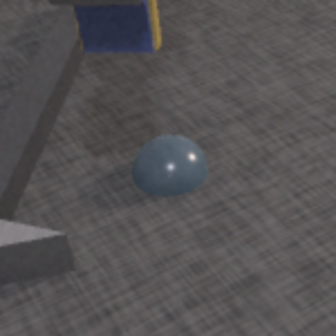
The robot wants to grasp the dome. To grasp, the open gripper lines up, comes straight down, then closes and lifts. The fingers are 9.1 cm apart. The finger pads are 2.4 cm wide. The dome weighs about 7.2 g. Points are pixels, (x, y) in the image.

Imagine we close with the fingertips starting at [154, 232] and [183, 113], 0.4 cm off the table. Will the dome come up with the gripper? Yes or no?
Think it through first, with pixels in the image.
Way in: clear.
The fingers overlap it by 1.4 cm from their tips.
Width at the pads: 3.3 cm
Once gripped, the pads press on it about 15° from head-on.
Weight: about 7.2 g
Center of mass: [169, 161], 0.0 cm horizontally from the middle of where it's gripped
The pads can hold that.
Answer: Yes
